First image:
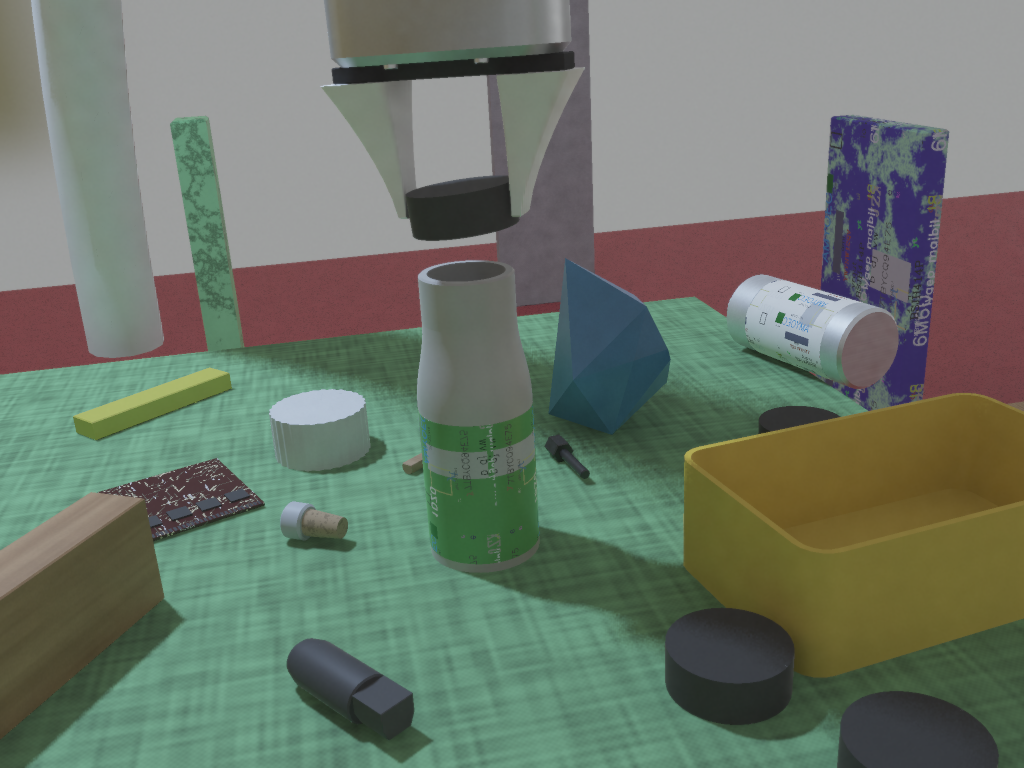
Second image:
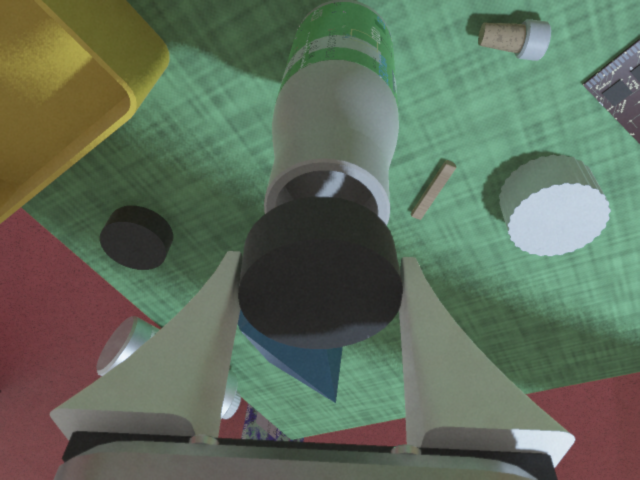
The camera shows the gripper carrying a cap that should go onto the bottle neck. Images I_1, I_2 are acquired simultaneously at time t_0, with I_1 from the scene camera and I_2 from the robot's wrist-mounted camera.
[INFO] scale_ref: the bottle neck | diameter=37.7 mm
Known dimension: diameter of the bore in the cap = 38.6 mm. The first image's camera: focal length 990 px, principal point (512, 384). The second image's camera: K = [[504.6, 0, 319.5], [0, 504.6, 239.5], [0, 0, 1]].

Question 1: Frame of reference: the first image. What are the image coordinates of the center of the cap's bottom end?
(466, 228)
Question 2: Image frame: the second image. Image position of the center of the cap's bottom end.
(319, 255)
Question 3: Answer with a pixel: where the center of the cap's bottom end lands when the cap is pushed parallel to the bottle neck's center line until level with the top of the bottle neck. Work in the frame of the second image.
(323, 217)
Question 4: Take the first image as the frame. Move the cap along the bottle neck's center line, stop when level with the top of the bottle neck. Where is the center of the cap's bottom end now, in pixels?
(469, 270)
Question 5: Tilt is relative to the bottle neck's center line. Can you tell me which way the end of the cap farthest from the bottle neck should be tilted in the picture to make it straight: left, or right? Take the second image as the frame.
Left
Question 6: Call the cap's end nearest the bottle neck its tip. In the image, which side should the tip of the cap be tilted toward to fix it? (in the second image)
Right
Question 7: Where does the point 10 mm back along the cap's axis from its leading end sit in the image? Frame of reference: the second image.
(320, 282)
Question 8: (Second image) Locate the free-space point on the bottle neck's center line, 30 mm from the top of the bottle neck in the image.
(318, 288)
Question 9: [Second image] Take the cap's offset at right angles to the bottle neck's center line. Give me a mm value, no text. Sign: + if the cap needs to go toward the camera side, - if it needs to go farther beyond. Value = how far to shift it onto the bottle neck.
1.5
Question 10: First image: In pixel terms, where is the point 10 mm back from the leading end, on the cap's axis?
(462, 202)
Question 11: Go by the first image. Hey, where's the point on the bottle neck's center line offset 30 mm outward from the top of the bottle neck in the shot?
(460, 194)
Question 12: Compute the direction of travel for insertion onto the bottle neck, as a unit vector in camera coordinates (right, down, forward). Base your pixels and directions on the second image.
[0.07, -0.67, 0.73]
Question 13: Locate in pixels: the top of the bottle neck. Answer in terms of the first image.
(466, 271)
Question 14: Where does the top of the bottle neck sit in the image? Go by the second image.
(326, 213)
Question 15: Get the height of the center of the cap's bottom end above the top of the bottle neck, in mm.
16.8
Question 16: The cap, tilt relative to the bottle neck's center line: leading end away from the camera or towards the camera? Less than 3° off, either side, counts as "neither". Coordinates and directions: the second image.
neither
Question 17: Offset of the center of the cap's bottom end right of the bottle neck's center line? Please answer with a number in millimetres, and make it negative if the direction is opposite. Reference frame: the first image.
+1.3
